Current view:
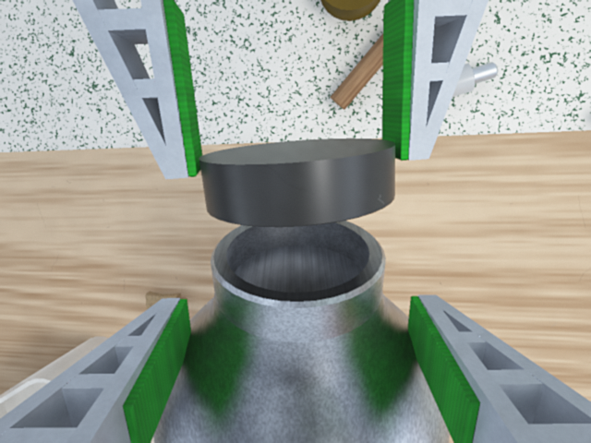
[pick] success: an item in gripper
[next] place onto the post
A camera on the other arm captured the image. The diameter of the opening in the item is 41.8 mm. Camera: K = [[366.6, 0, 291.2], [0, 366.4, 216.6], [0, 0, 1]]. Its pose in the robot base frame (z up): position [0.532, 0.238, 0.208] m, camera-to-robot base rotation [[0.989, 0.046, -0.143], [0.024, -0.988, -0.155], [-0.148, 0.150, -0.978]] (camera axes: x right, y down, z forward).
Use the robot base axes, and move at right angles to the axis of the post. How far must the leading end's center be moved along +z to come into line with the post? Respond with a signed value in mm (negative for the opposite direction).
7.4
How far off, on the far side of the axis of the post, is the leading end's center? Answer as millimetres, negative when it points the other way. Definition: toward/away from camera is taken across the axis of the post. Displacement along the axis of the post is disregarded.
7.8
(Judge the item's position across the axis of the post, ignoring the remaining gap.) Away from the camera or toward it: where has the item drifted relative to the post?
Away from it
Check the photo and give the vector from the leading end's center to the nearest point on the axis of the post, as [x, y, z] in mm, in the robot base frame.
[0.4, -2.3, 7.4]
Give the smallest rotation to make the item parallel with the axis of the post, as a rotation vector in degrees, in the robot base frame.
[9, 1, -4]
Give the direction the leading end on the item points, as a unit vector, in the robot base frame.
[0.08, -0.99, -0.15]
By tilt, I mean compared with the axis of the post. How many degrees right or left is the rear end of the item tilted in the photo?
3.2° left.
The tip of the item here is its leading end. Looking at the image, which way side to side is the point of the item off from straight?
Right
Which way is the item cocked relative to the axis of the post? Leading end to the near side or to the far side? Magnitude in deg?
9.3° to the near side
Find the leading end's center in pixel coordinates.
(299, 198)
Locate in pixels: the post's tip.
(297, 248)
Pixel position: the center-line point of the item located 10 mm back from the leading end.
(296, 157)
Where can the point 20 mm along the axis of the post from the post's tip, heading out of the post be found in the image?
(296, 168)
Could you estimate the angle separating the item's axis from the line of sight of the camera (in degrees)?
76.3
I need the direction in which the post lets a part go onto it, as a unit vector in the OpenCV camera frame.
[0.02, 0.90, 0.44]
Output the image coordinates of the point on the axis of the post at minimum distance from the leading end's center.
(297, 211)
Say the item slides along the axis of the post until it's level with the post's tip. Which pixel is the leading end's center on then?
(300, 233)
